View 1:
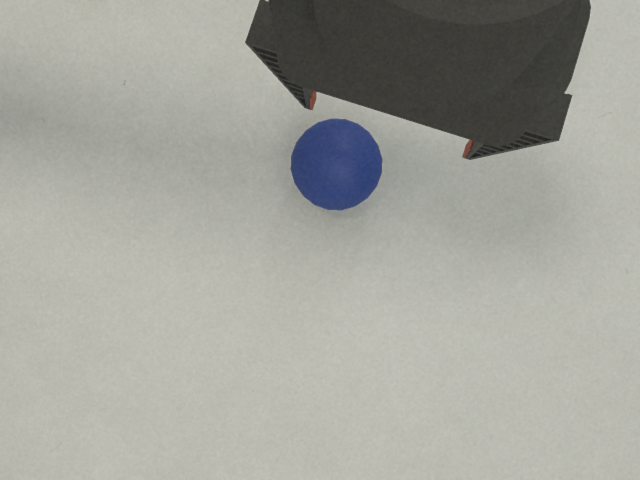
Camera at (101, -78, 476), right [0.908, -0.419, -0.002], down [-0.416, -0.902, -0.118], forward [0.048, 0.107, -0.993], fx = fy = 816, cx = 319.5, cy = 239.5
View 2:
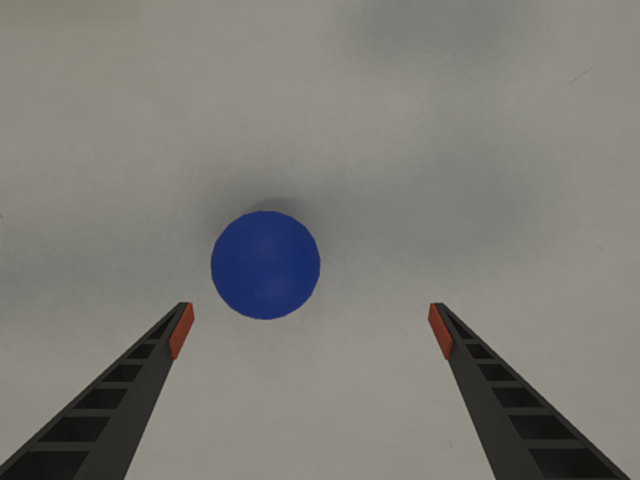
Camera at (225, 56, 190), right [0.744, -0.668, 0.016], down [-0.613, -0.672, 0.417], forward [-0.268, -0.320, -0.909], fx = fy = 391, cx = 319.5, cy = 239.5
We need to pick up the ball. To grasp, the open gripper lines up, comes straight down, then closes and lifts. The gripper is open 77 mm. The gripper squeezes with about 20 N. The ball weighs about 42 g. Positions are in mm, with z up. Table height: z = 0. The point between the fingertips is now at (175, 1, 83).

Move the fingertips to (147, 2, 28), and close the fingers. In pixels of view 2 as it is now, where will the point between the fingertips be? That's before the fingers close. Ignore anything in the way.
(267, 273)

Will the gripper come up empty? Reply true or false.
false
